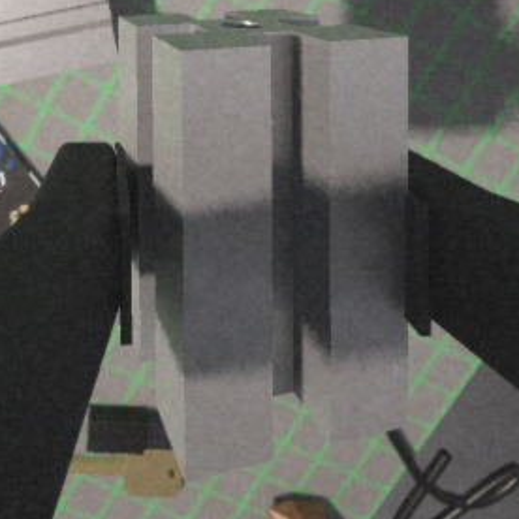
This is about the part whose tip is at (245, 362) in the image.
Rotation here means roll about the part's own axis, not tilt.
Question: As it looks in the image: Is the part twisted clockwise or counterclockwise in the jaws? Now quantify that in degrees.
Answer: counterclockwise, 12°
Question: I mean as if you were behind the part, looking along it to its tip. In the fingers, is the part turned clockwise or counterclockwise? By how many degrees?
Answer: counterclockwise, 12°
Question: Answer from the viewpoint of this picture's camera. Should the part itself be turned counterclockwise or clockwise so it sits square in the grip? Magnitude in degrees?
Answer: clockwise, 12°
